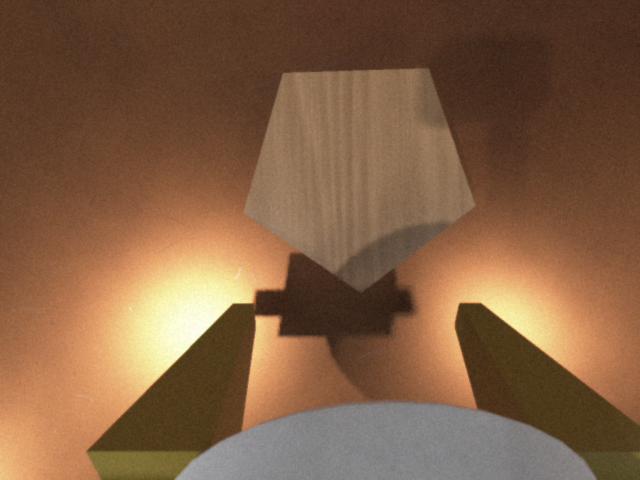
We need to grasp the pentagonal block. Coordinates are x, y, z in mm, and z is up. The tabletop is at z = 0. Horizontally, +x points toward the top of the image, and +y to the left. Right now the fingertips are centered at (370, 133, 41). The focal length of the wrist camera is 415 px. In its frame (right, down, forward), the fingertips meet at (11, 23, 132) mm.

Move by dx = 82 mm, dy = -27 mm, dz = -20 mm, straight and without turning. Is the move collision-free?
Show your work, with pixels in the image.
Path of the gripper's tip: (355, 313) to (428, 73)
Height above the table: 41 mm to 21 mm
After 58 mm, a finger hits the pentagonal block at (312, 163).
Answer: No.

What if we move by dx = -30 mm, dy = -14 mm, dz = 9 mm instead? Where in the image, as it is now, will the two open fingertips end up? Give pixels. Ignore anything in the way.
(296, 420) and (510, 420)

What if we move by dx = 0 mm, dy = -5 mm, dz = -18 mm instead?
(278, 303) and (455, 302)

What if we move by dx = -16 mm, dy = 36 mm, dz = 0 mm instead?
(142, 364) and (341, 363)
